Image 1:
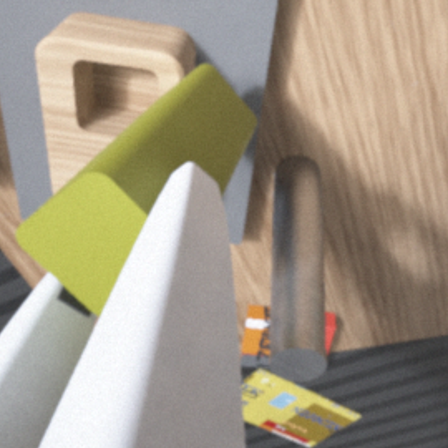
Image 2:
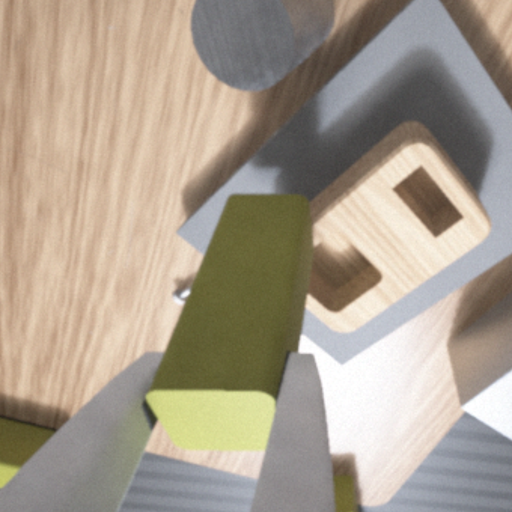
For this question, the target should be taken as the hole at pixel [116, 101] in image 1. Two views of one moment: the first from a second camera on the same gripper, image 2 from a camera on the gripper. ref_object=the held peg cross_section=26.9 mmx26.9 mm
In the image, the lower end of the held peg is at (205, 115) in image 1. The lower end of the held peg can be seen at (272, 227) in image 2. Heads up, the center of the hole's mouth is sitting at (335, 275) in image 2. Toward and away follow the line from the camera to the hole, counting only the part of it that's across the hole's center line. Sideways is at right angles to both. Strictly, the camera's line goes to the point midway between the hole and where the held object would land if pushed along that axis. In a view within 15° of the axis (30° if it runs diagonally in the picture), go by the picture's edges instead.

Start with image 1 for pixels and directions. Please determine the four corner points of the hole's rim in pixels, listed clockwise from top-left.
(70, 57), (159, 70), (158, 141), (77, 130)

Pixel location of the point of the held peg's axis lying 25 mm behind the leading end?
(180, 147)

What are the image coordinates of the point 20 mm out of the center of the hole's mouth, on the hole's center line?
(96, 134)

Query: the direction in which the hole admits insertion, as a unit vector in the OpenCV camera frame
[0.00, -0.54, 0.84]

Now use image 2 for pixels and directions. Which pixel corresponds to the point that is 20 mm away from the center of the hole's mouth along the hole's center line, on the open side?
(332, 306)

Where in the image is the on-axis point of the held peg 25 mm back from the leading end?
(259, 278)

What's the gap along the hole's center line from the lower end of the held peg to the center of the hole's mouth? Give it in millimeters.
2.9 mm

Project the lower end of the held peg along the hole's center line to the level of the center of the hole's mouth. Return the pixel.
(273, 223)

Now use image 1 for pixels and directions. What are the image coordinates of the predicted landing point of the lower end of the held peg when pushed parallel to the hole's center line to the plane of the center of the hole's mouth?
(206, 110)

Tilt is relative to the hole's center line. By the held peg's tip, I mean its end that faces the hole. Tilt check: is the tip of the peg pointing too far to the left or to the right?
right

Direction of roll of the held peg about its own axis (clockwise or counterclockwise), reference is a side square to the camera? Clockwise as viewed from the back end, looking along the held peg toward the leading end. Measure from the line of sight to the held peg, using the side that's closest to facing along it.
clockwise

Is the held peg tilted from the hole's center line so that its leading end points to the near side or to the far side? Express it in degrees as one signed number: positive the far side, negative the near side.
5.2

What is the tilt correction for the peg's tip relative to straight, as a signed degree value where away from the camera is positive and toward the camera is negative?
-5.2°

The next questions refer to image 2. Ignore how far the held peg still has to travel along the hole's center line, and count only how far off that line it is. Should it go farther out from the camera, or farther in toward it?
Farther out from the camera, 15.1 mm.
